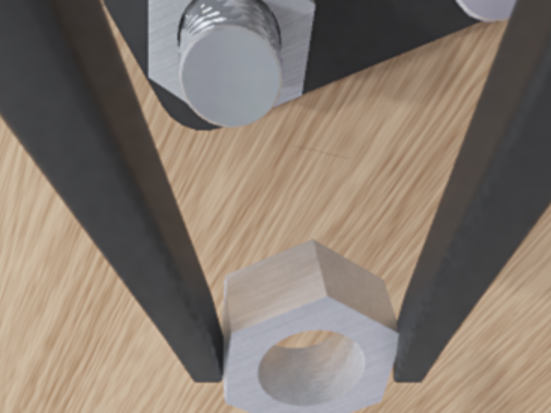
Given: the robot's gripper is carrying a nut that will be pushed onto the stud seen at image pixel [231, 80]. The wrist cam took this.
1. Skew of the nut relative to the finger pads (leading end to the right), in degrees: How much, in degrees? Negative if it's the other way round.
-8

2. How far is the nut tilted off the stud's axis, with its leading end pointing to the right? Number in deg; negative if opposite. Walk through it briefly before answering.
Leading end at [299, 311]
10 mm back along its center line: [306, 344]
If it were straight, that would be at [303, 345]
The difference has a component of 2.9 px to the right
At about 5.02 px/mm, that's 2.9 / 5.02 = 0.6 mm
Its back end leans asin(0.6 / 10) = 3° that way, so its leading end points to the left
Answer: -3

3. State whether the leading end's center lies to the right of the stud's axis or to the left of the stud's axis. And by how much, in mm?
right, 9.8 mm

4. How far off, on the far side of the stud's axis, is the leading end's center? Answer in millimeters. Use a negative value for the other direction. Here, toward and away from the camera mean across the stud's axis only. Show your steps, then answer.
Leading end at [299, 311], stud at [231, 80]
Gap along the axis ≈ 21.2 mm
Pushed straight on, it lands at [292, 249]
Its miss has a component of 171.2 px further from the camera
Scale that way ≈ 4.32 px/mm
Offset = 171.2 / 4.32 = 39.6 mm
Answer: 39.6
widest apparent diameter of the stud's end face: 99 px
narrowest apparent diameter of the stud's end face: 94 px
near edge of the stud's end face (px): [225, 30]
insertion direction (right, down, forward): [-0.10, -0.74, 0.67]
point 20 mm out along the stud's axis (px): [232, 134]
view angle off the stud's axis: 25°
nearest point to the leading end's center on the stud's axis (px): [232, 137]
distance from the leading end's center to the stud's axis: 40.8 mm
